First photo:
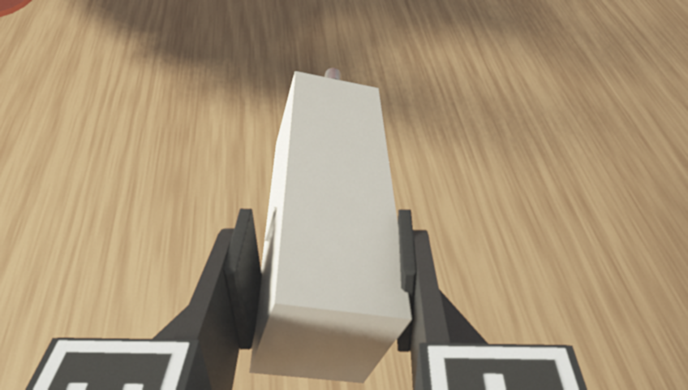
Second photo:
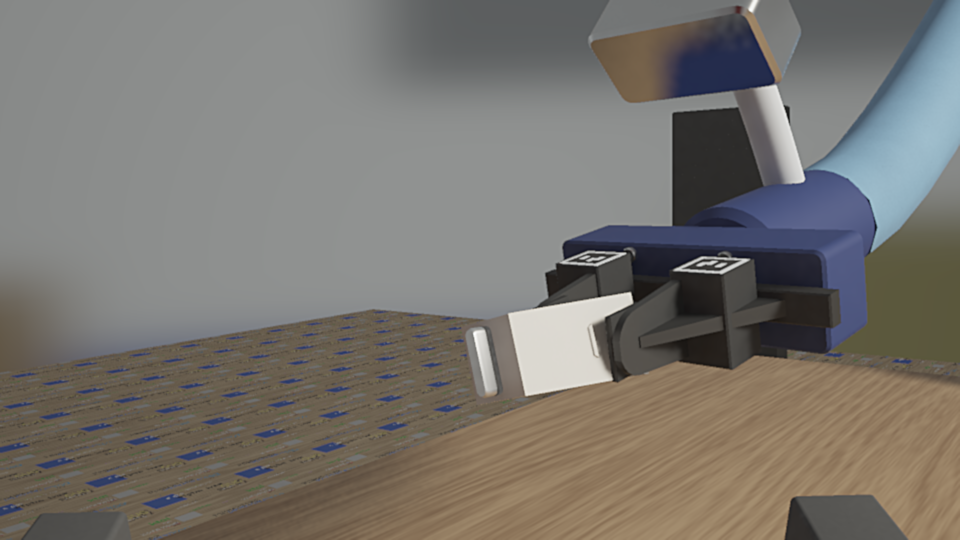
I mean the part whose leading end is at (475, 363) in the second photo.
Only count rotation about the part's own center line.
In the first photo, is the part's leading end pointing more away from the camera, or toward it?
away
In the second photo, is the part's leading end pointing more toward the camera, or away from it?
toward
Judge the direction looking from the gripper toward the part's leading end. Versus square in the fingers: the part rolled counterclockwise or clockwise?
clockwise
